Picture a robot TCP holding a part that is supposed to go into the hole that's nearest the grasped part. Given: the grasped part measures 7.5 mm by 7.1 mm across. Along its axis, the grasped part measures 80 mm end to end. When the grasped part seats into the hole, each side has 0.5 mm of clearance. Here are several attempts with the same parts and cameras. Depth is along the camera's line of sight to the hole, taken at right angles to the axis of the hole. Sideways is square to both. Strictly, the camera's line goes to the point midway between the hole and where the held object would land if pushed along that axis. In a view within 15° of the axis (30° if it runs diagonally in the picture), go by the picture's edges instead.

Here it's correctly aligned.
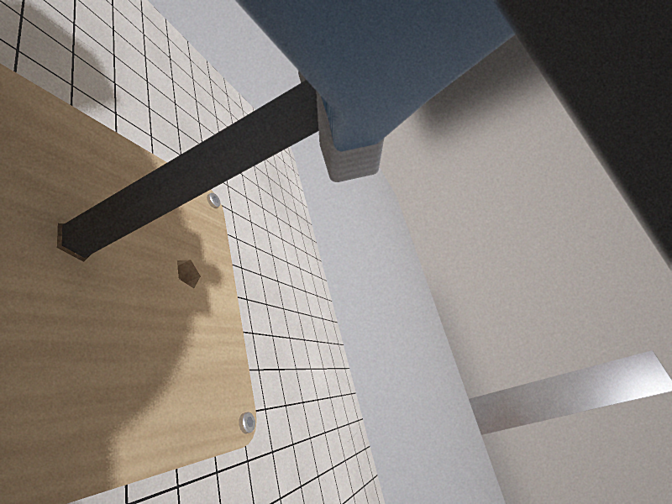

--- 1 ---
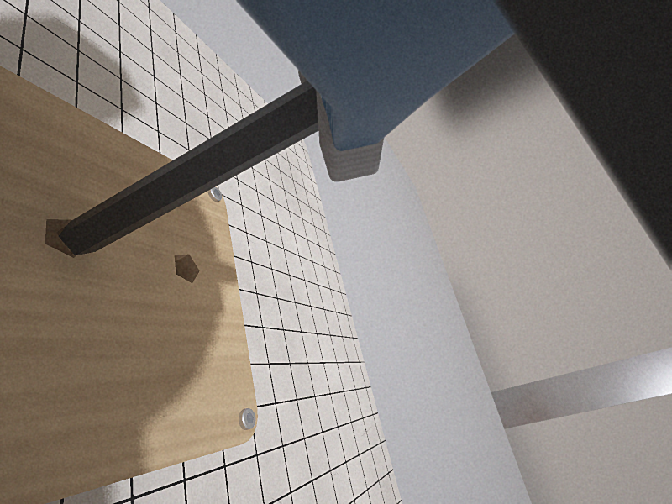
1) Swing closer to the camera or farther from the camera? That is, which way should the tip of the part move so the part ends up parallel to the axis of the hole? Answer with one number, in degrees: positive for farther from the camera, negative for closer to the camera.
3
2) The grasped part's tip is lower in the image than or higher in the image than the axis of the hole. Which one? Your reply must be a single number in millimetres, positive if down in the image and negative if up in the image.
1.6
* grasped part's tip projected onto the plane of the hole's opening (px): [74, 241]
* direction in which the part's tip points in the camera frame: [-0.88, 0.37, 0.29]

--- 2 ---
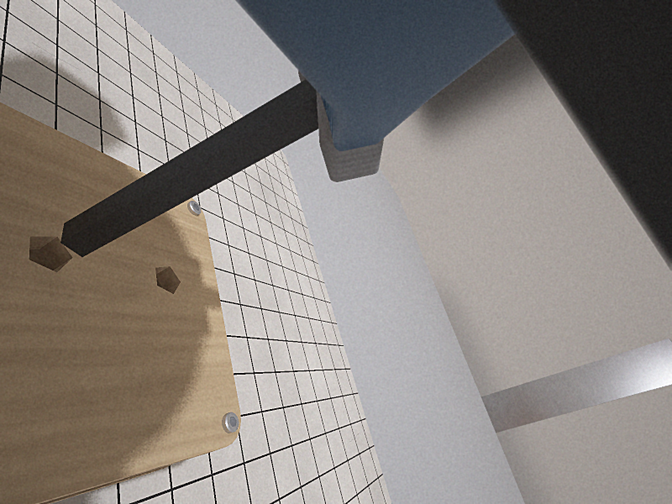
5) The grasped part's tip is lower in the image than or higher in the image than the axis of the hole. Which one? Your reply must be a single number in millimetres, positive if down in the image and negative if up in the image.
1.0
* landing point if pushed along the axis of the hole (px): [50, 258]
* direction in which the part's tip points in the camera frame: [-0.88, 0.37, 0.29]

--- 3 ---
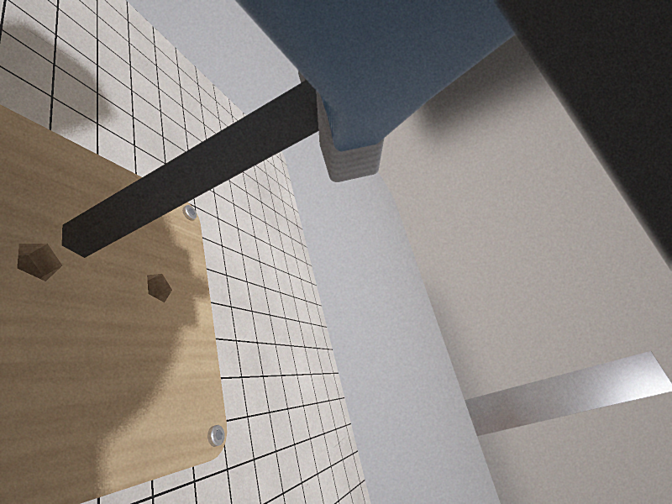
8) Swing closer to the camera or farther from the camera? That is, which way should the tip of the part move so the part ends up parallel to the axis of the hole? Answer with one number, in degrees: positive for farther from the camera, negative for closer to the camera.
0
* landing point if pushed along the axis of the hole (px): [46, 257]
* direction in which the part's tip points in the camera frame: [-0.88, 0.37, 0.29]

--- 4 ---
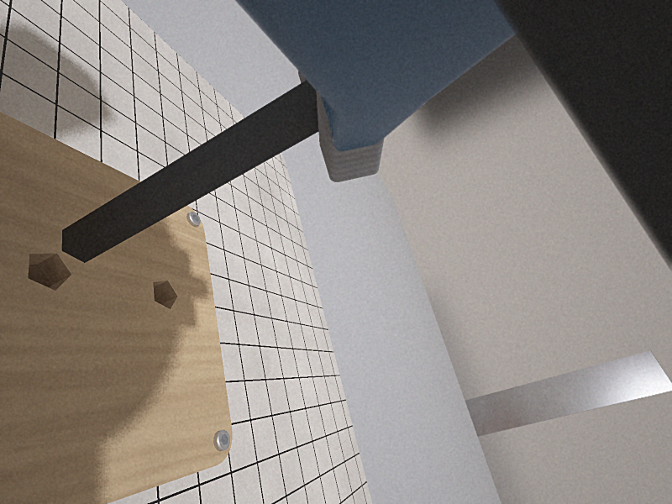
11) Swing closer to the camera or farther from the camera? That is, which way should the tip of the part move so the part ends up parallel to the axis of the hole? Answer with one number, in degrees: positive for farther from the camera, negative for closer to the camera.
1
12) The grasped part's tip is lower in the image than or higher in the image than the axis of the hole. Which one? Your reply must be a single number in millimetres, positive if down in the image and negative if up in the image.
-1.4
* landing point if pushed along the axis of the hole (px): [45, 263]
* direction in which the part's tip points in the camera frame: [-0.87, 0.39, 0.28]

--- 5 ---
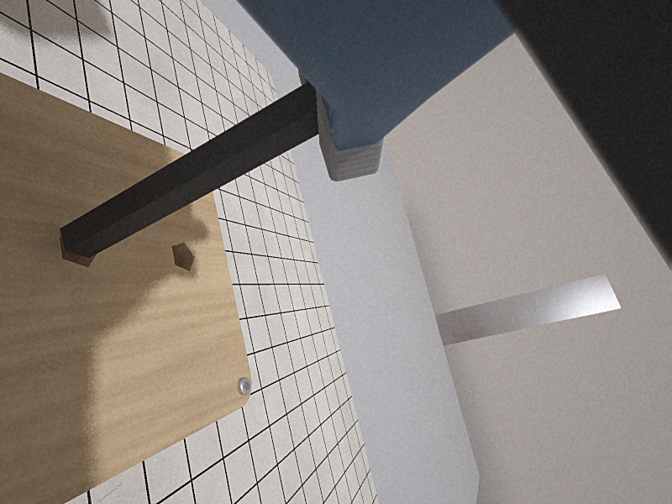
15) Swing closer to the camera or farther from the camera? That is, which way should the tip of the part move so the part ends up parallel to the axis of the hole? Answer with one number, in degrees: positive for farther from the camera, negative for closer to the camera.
3
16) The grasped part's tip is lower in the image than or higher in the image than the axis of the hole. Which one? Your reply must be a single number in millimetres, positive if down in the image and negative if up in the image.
-1.2
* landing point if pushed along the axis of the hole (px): [67, 245]
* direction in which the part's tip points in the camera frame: [-0.88, 0.37, 0.29]

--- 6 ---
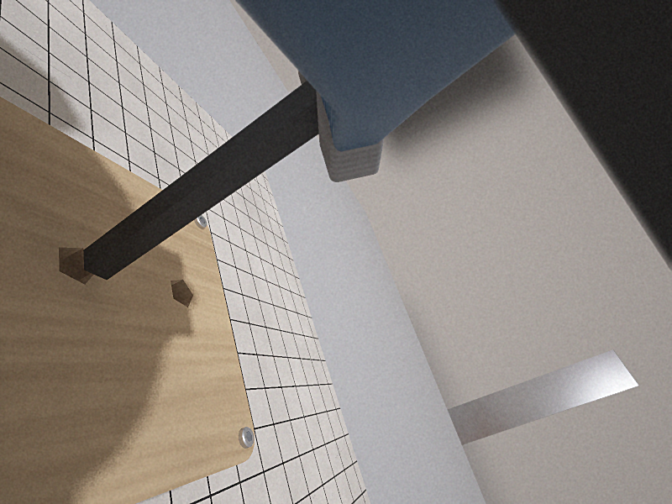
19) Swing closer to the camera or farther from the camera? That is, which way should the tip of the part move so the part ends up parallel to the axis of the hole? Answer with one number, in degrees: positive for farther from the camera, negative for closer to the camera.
-7
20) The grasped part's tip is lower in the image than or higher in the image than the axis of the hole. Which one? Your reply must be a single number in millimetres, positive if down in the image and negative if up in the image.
2.0
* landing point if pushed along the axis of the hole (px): [87, 270]
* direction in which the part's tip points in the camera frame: [-0.83, 0.45, 0.33]
